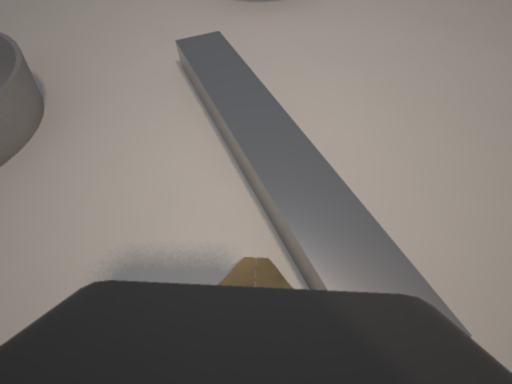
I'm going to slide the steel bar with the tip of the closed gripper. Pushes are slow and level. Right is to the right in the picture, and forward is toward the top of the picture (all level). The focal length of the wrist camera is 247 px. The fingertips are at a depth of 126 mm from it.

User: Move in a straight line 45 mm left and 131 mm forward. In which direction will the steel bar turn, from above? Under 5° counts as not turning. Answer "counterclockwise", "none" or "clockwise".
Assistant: none

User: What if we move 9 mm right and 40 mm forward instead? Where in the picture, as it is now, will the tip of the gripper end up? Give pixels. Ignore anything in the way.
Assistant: (270, 196)

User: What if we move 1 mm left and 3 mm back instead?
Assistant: (254, 269)

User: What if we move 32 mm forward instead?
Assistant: (256, 209)

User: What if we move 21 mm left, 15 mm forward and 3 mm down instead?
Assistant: (217, 238)

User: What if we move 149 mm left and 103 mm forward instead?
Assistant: (51, 122)

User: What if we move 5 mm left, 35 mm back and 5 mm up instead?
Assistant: (243, 342)
